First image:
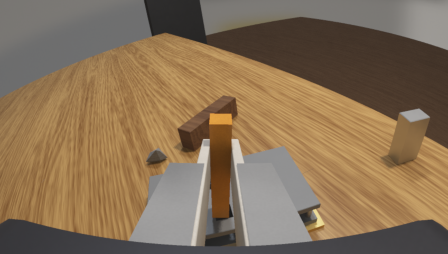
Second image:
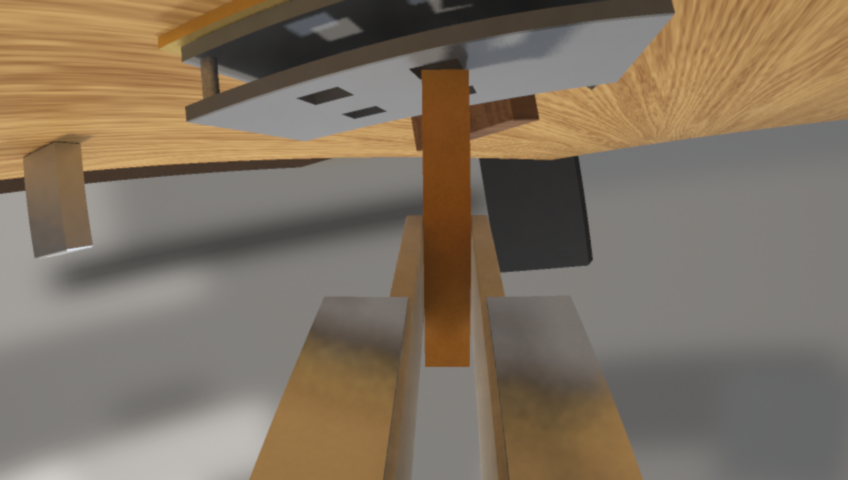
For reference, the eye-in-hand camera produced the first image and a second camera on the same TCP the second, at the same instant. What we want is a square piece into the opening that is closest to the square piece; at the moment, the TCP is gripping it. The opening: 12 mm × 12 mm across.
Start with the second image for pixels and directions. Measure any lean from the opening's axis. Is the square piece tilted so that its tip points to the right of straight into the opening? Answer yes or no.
yes
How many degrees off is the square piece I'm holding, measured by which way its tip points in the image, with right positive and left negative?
9°
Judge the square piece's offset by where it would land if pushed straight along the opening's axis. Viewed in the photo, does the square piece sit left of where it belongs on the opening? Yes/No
No
